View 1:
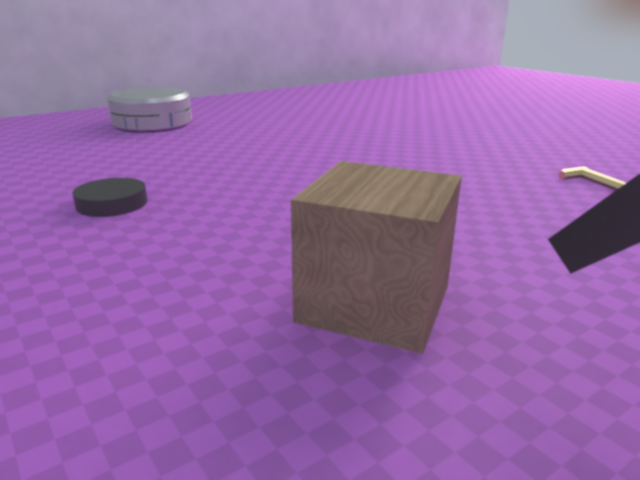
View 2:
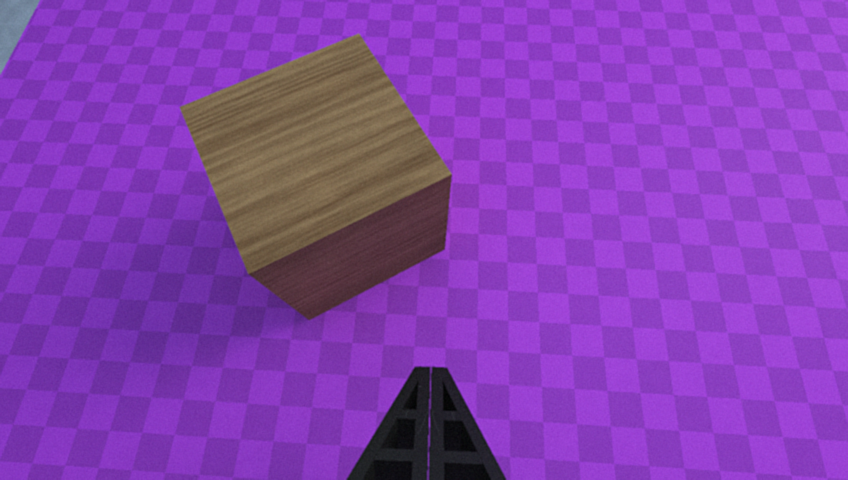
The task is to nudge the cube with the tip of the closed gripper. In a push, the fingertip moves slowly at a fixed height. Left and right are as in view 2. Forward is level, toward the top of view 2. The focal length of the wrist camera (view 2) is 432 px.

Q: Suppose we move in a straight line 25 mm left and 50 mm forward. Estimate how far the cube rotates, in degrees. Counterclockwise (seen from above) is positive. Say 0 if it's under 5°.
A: 0

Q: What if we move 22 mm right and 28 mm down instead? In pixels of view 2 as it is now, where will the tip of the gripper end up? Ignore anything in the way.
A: (500, 395)
